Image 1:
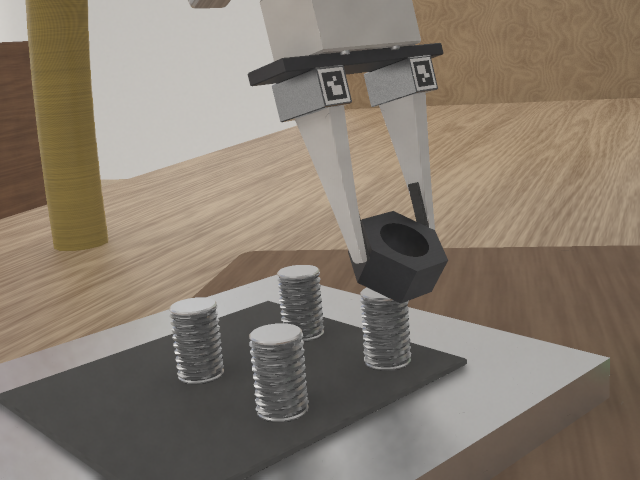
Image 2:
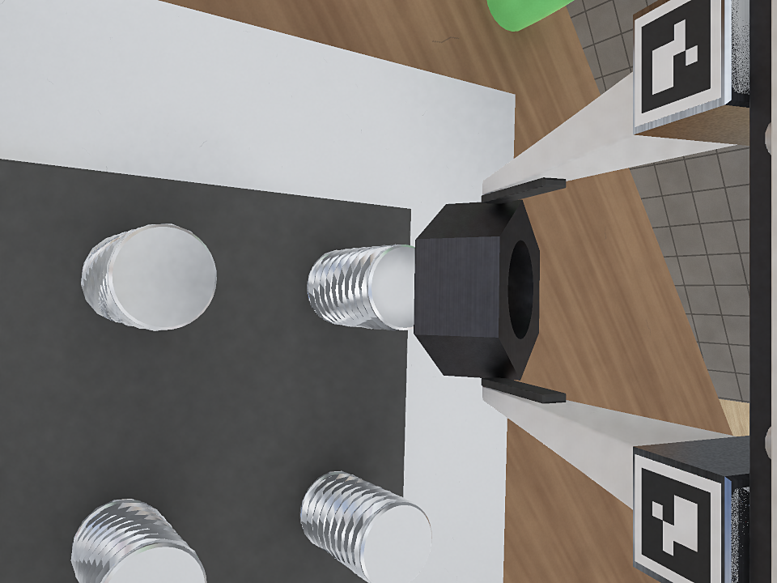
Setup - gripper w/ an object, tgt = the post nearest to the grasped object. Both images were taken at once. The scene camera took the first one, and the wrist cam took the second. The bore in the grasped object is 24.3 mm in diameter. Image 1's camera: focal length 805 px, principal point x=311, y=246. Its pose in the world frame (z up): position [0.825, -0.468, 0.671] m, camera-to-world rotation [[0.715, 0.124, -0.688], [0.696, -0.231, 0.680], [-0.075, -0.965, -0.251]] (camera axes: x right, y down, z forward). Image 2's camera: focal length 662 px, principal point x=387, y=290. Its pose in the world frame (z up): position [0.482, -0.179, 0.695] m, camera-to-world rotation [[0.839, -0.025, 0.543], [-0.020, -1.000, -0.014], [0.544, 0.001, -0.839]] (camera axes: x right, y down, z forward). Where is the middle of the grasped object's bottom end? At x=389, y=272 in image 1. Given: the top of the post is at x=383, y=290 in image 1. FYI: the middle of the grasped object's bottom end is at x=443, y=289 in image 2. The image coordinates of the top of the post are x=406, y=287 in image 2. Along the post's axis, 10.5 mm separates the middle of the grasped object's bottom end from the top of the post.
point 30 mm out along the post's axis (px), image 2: x=479, y=286
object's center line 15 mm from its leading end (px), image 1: x=400, y=248
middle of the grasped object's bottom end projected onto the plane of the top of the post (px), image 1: x=390, y=292
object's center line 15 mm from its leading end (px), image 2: x=500, y=289
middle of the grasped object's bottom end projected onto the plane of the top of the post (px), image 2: x=420, y=289
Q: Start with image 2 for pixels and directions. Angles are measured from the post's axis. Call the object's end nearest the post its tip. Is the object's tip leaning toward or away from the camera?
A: It's leaning toward the camera.
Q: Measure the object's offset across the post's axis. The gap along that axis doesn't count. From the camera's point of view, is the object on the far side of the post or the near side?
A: The far side
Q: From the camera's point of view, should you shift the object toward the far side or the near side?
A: The near side
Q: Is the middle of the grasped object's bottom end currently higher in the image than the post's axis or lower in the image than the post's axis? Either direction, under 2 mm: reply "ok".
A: ok
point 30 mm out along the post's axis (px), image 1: x=380, y=231
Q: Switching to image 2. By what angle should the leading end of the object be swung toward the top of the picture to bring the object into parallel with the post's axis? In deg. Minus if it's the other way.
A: -0.3
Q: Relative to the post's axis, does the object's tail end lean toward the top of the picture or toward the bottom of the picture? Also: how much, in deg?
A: down, 0.3 degrees
